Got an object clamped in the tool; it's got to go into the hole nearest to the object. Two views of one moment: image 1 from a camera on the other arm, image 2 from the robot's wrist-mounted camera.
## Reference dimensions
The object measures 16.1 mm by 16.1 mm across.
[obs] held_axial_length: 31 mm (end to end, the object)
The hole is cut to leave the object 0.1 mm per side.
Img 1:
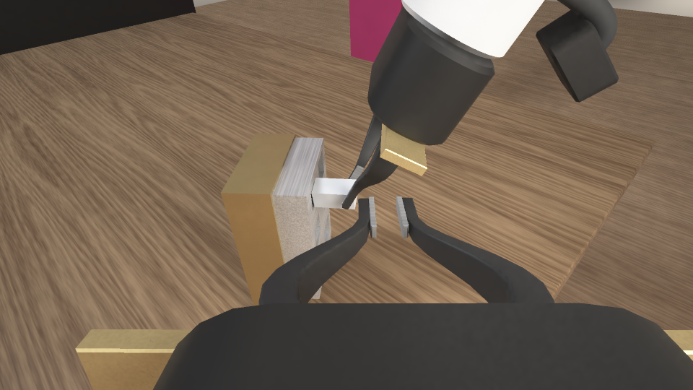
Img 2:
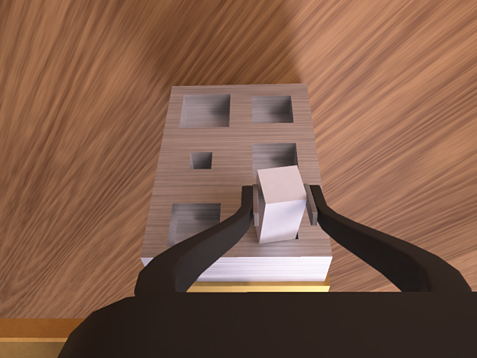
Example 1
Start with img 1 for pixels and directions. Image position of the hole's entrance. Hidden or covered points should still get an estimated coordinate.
[313, 195]
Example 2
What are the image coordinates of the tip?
[315, 192]
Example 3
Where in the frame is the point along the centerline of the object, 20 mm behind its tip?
[340, 193]
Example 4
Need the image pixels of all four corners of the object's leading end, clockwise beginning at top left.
[315, 177], [318, 191], [314, 206], [311, 193]
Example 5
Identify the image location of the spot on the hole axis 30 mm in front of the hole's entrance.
[352, 197]
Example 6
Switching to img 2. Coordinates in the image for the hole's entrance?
[278, 223]
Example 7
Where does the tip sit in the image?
[273, 225]
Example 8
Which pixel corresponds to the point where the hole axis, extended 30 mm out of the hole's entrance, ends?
[282, 182]
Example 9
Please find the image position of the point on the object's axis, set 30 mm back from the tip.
[281, 186]
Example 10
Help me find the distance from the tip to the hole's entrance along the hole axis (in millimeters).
1.0 mm
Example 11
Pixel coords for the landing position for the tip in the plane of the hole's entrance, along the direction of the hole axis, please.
[273, 226]
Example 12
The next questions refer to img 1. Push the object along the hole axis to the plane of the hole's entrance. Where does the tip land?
[314, 192]
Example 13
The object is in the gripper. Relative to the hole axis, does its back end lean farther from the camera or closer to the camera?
closer
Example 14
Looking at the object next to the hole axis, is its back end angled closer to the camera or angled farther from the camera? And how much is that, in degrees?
closer, 4 degrees
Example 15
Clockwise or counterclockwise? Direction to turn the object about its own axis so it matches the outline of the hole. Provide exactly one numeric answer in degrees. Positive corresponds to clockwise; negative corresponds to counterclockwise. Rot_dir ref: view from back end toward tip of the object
10
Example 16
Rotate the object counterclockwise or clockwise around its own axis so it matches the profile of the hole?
clockwise
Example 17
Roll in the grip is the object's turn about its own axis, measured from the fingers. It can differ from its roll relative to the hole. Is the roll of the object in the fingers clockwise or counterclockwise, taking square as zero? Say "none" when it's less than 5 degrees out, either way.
counterclockwise
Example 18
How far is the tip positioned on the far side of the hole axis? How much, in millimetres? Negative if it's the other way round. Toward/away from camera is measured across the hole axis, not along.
1.0
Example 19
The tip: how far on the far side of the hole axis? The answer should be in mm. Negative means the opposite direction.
1.0
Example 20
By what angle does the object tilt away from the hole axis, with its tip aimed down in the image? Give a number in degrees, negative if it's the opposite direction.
-1
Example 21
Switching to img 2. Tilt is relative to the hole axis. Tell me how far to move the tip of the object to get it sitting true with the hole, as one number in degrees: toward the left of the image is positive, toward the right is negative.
-4°
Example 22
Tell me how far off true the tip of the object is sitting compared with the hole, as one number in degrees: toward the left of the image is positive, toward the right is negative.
4°
